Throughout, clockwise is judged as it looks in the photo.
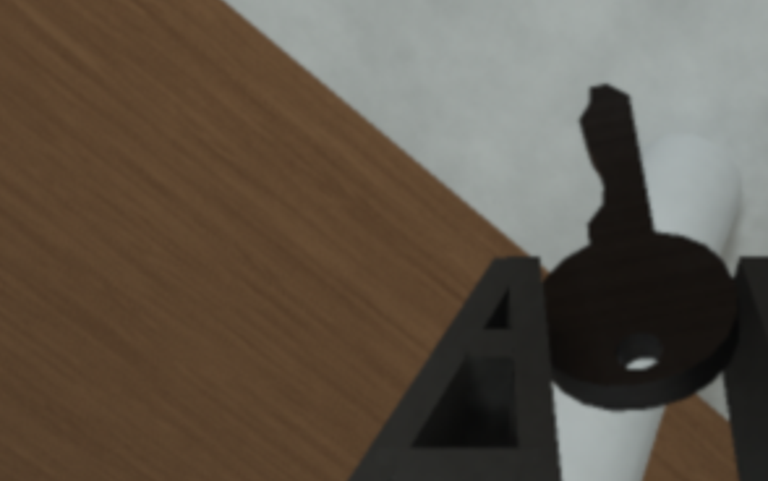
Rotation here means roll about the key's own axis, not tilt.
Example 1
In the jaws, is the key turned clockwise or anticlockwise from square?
Anticlockwise
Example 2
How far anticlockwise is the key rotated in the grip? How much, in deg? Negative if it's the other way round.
+15
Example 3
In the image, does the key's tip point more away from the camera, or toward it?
Away
